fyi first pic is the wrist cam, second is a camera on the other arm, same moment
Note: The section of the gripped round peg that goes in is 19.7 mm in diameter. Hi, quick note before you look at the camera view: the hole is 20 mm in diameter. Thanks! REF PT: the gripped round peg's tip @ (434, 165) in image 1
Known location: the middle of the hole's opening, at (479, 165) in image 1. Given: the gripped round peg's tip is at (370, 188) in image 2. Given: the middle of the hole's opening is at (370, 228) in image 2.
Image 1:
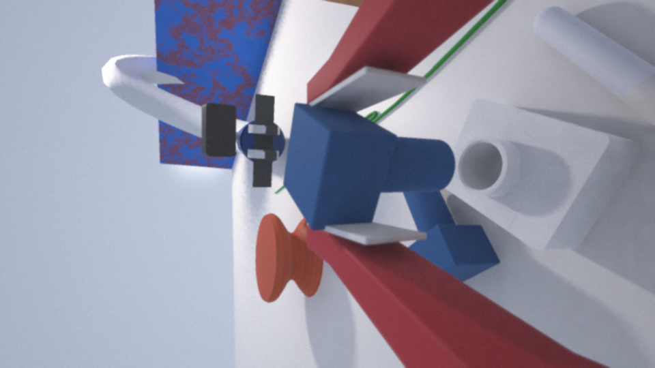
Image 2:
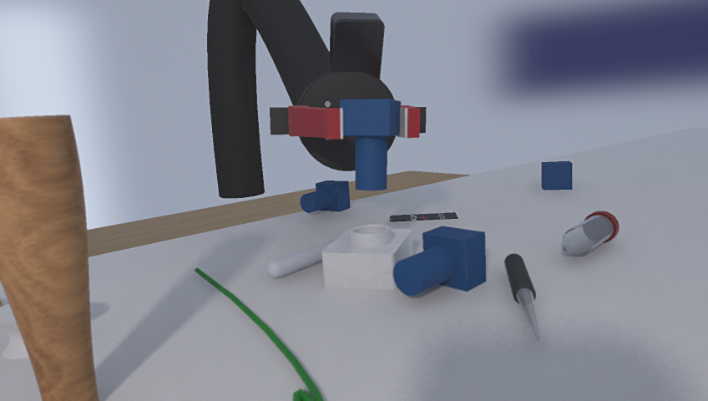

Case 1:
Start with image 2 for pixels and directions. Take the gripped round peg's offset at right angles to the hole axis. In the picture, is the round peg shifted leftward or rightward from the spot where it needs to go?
It's shifted rightward.

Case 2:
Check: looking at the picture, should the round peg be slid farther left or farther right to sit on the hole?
Farther left

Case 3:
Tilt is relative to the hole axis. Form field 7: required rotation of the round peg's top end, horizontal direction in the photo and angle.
Left, 4.0°

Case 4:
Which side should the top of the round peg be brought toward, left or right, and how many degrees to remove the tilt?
Left, 4.0°

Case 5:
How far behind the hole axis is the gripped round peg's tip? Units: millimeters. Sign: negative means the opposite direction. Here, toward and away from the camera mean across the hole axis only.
+1.5

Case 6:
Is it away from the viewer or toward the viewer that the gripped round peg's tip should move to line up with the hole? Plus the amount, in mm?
Toward, 1.5 mm

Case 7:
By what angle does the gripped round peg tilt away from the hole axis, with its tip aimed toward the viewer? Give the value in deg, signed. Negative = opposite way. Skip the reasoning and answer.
+1.4
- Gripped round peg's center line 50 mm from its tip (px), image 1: (312, 162)
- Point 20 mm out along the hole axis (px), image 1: (442, 161)
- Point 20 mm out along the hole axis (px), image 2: (368, 197)
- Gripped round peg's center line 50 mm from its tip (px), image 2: (371, 106)
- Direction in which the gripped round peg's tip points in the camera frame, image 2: [0.00, 0.99, 0.16]
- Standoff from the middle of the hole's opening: 25.1 mm
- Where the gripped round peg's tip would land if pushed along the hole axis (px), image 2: (373, 228)
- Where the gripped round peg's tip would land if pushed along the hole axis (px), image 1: (481, 170)

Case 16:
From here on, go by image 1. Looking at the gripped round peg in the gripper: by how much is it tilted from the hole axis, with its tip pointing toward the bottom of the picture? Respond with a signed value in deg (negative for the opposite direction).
-4.0

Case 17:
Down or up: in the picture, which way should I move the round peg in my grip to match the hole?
up

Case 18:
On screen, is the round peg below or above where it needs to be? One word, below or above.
below
